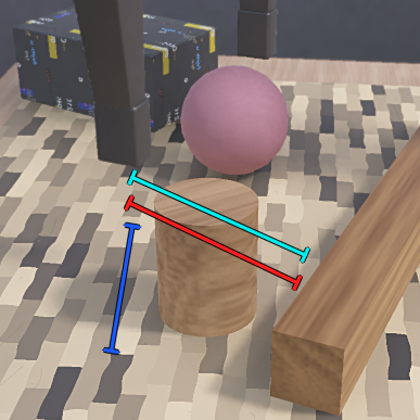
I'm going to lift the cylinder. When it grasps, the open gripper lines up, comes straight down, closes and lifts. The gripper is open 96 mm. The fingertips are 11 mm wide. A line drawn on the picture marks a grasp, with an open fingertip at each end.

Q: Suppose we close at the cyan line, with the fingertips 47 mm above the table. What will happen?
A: It's held firmly, and lifts cleanly.
